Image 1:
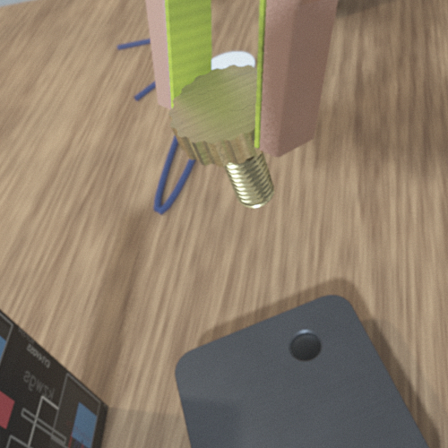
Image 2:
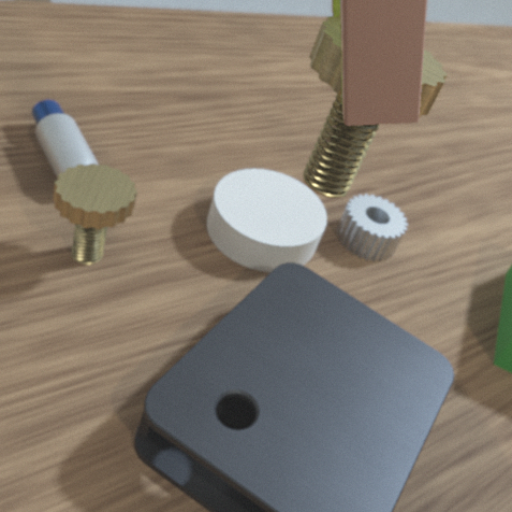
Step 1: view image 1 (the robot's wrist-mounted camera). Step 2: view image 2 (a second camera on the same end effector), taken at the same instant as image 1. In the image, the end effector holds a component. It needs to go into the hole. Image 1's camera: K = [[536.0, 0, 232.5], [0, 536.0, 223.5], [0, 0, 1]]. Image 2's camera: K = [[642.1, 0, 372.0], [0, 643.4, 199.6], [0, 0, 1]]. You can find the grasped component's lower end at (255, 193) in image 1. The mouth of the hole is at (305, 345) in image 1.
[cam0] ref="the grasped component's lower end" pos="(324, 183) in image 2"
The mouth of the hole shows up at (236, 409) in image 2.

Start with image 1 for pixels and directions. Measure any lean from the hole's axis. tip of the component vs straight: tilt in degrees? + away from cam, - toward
+4°

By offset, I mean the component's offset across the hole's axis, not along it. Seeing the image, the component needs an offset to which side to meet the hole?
The left

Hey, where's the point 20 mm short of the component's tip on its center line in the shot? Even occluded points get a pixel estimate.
(235, 137)

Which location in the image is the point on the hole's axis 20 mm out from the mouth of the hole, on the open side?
(295, 317)

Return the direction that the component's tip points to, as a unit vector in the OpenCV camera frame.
[0.26, 0.58, 0.77]

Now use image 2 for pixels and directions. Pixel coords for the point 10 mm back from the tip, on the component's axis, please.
(343, 143)

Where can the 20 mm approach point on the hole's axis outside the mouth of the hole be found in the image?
(255, 364)

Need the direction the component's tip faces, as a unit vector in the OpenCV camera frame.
[-0.39, 0.77, 0.51]

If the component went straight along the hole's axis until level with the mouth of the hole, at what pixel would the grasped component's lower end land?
(233, 408)

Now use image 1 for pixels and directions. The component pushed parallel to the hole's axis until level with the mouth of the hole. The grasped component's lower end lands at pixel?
(307, 343)
